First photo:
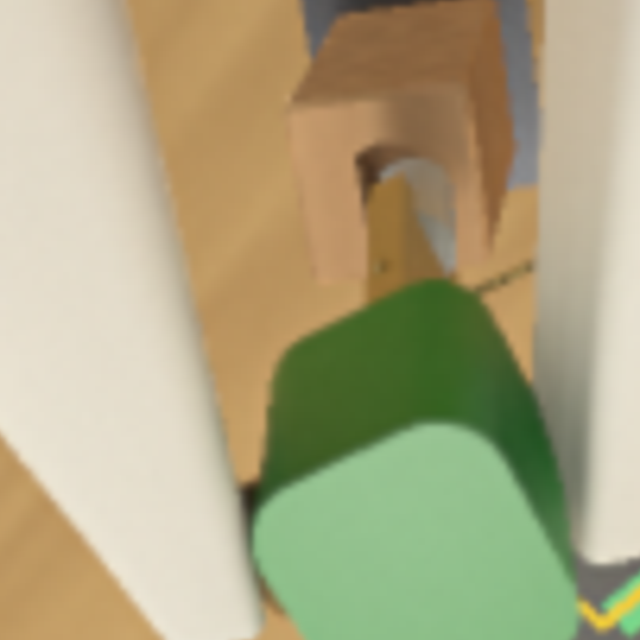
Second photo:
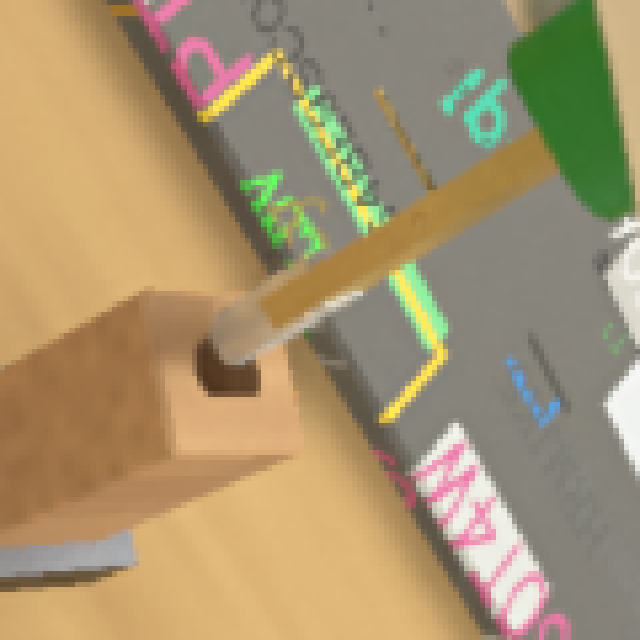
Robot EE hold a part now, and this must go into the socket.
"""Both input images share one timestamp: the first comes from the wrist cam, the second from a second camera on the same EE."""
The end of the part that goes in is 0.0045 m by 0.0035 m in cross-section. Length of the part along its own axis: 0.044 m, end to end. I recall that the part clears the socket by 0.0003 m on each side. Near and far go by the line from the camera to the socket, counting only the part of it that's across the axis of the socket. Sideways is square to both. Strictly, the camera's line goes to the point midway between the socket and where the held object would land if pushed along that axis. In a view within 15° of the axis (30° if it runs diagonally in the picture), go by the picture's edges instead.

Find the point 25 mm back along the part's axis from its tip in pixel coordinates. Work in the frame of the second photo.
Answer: [538, 156]

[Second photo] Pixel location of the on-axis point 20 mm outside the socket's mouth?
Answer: [455, 260]

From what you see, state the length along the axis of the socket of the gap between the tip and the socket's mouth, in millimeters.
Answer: 1.0 mm

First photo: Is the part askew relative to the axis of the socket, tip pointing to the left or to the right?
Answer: Left

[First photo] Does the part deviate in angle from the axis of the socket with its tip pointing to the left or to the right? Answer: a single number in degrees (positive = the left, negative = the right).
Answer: +7

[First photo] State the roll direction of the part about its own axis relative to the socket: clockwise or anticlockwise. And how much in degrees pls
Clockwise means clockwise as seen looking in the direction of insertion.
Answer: Anticlockwise, 18 degrees

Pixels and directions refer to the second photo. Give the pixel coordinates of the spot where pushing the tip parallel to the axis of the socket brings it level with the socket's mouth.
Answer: [227, 347]

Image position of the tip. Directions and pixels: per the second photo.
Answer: [237, 341]

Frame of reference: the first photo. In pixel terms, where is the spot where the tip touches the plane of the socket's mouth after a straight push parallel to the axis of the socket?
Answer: [416, 189]

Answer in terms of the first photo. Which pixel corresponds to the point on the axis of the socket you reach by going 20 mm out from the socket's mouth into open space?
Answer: [340, 308]

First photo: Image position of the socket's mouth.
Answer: [387, 187]

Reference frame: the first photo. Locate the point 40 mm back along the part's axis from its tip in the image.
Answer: [417, 536]

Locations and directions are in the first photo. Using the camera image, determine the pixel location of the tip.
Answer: [414, 195]

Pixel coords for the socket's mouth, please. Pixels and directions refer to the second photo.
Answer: [228, 371]

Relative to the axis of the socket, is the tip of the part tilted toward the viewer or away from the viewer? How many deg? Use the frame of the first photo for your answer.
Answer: Toward, 1 degree

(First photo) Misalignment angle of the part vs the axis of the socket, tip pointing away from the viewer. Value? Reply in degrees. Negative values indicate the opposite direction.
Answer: -1

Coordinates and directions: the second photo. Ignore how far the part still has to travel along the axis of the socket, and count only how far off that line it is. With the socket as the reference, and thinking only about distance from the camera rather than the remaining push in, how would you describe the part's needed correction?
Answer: Closer to the camera

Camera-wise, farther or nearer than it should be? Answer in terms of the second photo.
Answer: Farther

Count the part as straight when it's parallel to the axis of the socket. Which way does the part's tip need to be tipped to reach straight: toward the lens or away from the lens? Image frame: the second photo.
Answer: Away from the lens, by 6°.

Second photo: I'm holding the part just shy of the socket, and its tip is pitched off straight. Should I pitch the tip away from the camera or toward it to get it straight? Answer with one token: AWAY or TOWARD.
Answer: AWAY
